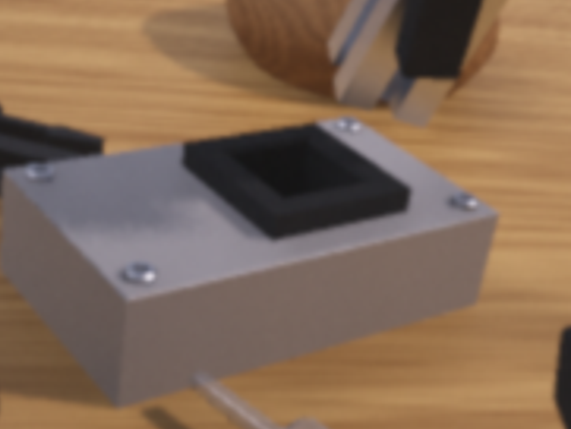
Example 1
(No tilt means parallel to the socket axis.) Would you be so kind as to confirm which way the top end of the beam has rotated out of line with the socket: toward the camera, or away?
Toward

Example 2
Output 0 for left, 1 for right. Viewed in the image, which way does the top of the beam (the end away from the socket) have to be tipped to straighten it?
0

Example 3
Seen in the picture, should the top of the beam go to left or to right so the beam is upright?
left

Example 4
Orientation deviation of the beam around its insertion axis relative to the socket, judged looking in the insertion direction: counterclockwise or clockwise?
clockwise

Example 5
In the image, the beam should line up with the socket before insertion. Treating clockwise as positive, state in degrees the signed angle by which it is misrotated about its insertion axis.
+26°

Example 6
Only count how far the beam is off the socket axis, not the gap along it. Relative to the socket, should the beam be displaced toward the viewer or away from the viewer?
Toward the viewer

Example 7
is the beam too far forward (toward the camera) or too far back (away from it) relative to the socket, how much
too far back, 15 mm

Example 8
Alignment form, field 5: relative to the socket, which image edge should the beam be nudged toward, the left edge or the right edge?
Left edge

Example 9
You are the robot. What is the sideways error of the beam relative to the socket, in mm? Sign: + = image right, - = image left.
+13 mm

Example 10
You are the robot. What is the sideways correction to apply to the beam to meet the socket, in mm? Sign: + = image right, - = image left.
-13 mm
